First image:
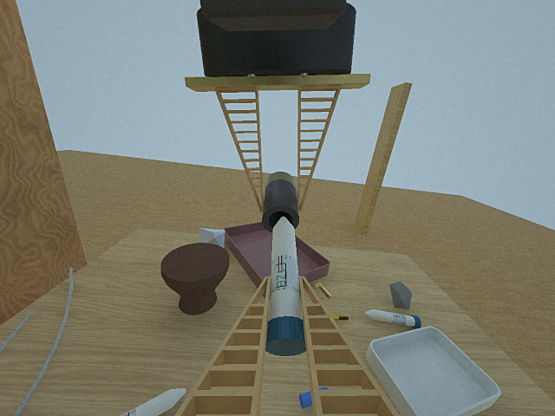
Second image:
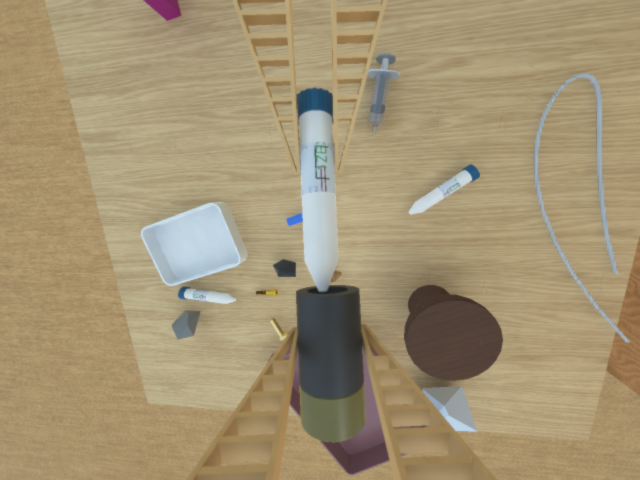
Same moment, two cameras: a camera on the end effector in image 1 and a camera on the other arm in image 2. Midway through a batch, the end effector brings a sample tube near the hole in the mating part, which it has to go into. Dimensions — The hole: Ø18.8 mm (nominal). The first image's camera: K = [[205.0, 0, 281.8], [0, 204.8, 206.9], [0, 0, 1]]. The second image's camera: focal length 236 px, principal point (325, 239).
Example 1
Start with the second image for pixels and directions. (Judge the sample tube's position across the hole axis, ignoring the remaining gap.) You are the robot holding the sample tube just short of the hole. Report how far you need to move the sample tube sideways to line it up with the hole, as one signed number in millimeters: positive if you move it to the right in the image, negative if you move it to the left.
+2.1 mm

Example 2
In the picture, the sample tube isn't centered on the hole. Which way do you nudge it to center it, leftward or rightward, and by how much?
Rightward, 2.1 mm

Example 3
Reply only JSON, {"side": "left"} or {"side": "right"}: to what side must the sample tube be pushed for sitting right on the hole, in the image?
{"side": "right"}

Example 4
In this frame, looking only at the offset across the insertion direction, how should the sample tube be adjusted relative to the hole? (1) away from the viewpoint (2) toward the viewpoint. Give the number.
1

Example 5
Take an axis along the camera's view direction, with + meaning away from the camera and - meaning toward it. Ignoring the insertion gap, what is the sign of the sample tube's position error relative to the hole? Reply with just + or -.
-
